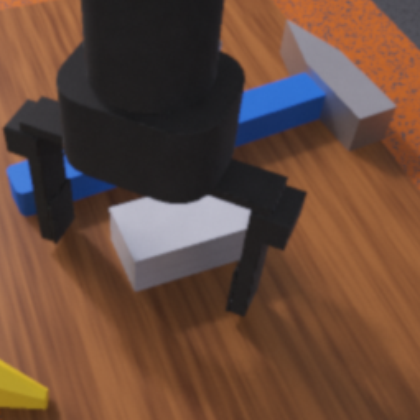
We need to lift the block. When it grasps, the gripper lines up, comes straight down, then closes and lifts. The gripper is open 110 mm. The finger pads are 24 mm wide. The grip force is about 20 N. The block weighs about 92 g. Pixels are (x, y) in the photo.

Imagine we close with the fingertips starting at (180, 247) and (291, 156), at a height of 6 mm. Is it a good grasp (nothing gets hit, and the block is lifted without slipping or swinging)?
No
